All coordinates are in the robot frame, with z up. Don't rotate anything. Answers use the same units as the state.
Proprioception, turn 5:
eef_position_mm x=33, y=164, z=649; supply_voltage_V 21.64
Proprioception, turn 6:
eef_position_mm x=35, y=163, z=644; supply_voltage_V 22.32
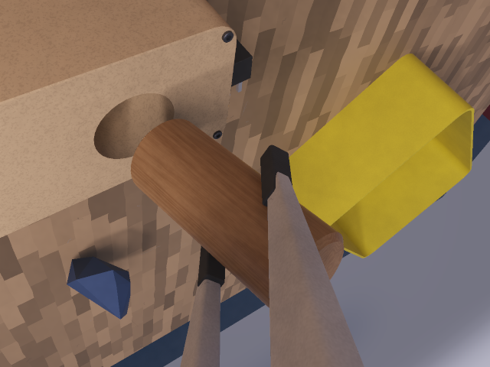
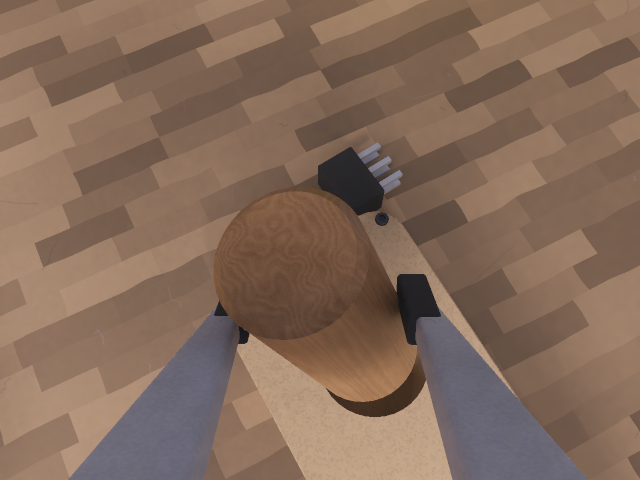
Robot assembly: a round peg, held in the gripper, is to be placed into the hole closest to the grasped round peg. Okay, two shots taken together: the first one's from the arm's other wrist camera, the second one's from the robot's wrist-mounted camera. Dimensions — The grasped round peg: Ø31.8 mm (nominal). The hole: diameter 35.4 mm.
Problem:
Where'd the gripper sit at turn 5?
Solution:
x=33, y=164, z=649
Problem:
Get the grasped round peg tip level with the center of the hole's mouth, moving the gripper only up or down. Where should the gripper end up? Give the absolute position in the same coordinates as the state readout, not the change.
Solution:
x=35, y=163, z=625
